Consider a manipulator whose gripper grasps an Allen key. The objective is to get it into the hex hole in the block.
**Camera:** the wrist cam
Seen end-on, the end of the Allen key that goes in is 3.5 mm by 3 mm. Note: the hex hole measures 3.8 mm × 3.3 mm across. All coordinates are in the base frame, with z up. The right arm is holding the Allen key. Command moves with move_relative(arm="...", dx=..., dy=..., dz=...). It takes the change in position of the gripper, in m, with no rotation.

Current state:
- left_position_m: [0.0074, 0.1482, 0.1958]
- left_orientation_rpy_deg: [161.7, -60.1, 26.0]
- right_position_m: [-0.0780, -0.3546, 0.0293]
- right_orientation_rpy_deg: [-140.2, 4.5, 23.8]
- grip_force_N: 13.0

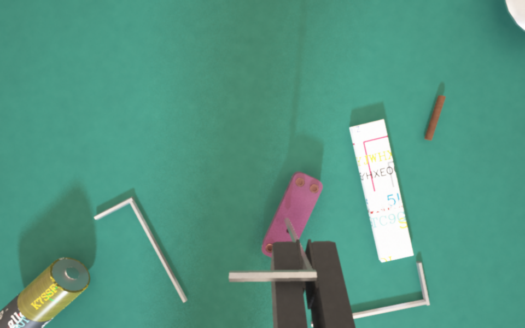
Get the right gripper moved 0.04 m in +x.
move_relative(arm="right", dx=0.0400, dy=0.0000, dz=0.0000)
